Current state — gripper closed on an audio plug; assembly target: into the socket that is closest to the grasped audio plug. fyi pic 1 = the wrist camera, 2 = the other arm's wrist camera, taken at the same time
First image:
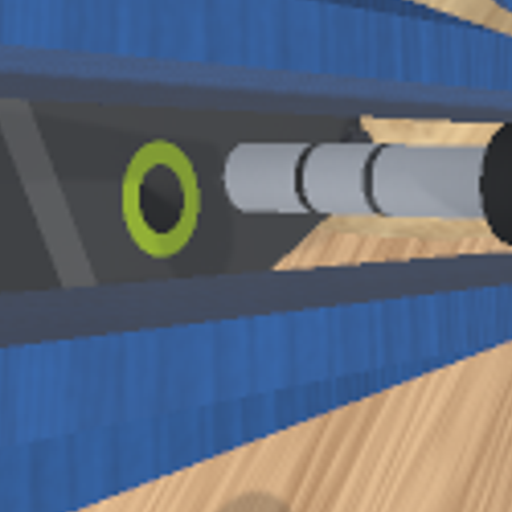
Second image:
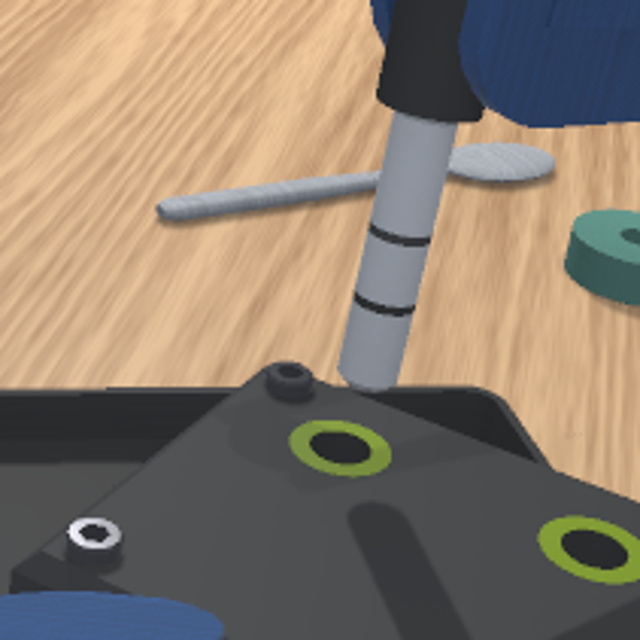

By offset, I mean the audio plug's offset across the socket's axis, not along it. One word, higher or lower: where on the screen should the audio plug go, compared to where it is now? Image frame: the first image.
lower
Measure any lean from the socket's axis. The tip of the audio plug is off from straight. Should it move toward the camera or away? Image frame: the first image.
toward
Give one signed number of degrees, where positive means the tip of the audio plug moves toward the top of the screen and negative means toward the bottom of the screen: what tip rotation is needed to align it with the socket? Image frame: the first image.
-2
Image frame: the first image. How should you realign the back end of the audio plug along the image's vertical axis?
Tilt it up
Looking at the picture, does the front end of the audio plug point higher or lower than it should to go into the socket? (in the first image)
higher
